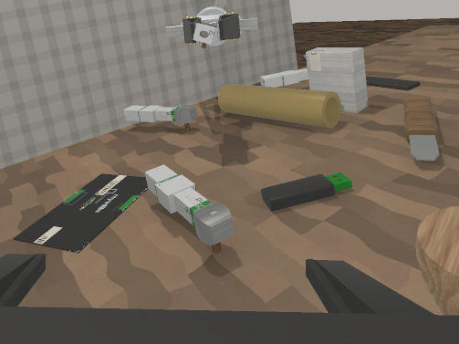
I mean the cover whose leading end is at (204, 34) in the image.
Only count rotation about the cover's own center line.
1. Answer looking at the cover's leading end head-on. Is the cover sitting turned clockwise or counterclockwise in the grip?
clockwise
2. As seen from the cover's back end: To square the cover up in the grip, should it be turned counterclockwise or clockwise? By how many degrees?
20° clockwise
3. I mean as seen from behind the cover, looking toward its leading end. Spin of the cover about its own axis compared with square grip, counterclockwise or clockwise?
counterclockwise
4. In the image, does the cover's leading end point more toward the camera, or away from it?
toward
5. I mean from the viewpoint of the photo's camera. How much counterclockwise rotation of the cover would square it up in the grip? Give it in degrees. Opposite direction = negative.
+20
